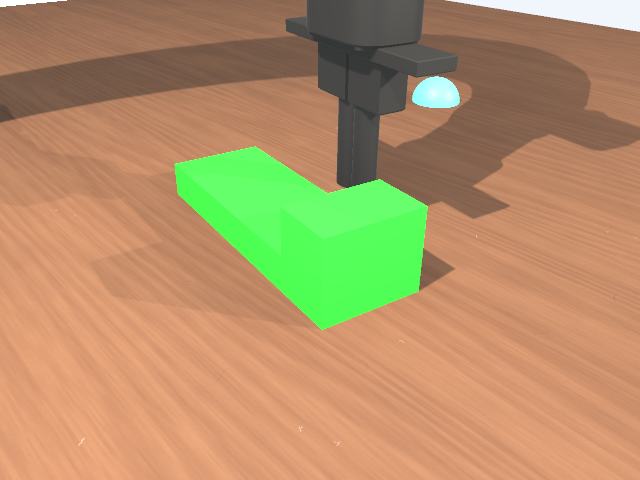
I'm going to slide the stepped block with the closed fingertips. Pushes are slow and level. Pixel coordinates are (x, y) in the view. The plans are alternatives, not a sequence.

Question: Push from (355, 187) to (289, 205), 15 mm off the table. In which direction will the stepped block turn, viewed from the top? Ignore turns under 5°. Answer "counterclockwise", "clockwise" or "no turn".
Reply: counterclockwise

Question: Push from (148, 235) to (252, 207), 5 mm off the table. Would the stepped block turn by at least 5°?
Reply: Yes

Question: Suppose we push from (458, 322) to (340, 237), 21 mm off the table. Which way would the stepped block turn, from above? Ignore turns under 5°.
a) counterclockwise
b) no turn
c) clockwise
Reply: b

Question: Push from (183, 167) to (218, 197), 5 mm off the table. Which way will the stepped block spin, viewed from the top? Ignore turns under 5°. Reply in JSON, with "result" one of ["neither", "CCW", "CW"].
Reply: {"result": "neither"}

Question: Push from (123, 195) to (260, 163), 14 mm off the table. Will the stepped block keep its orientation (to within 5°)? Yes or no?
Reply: No

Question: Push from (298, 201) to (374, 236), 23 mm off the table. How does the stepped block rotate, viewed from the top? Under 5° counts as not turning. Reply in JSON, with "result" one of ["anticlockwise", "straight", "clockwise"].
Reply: {"result": "straight"}

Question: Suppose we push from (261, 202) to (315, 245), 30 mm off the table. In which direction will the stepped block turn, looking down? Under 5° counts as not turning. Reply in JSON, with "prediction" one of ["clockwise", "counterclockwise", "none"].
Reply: {"prediction": "counterclockwise"}

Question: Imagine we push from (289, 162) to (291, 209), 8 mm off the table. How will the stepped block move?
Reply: It slides, and turns counterclockwise by about 15° (seen from above).

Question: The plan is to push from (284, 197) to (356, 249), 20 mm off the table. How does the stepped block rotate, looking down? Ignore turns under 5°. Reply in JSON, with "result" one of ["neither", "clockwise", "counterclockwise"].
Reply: {"result": "neither"}

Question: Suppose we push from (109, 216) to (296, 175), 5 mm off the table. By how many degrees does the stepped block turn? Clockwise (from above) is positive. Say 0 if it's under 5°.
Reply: 41

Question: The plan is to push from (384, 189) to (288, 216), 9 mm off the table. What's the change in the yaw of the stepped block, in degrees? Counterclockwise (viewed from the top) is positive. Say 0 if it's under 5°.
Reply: 10

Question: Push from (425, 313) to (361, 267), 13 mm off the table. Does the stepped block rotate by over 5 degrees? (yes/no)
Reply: no

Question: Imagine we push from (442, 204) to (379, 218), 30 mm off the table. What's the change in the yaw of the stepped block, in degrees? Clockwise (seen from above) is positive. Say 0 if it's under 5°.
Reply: 11

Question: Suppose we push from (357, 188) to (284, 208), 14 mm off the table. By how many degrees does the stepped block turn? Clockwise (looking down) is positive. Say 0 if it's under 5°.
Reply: -11

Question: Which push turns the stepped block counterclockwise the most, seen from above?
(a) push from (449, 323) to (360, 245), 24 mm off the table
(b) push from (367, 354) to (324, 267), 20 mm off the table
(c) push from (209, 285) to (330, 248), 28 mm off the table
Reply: (c)
